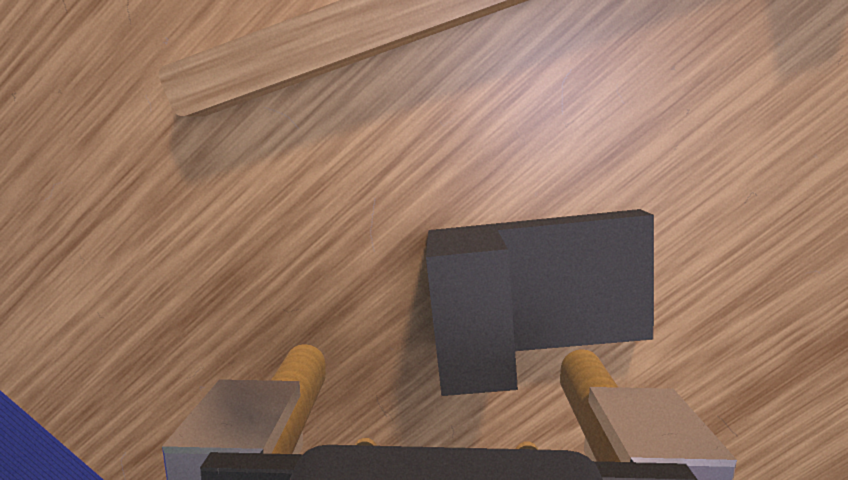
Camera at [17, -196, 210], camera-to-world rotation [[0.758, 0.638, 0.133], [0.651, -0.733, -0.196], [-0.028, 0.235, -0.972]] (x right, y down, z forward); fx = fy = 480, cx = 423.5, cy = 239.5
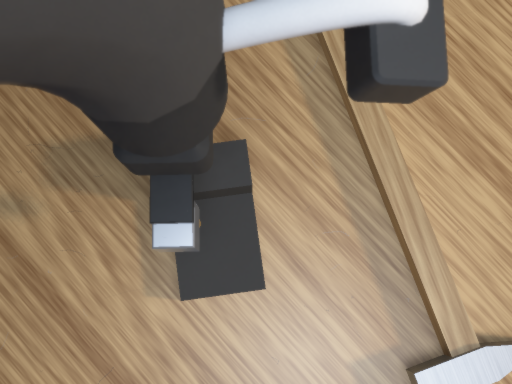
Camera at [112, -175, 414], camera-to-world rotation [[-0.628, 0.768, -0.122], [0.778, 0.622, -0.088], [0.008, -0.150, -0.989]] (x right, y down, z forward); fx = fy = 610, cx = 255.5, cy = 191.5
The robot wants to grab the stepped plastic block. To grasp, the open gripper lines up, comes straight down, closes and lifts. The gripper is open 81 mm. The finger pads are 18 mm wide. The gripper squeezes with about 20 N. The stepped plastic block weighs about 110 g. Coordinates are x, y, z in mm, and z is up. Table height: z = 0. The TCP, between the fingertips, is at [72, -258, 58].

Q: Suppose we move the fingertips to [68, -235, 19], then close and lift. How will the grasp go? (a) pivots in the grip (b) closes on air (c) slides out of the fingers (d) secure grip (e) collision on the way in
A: d

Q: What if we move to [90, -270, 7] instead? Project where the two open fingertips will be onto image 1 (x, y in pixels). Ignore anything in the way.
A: [365, 352] and [541, 356]

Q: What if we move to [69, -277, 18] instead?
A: [313, 347] and [499, 351]

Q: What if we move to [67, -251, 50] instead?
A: [330, 333] and [555, 336]

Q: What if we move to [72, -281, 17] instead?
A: [315, 355] and [499, 359]
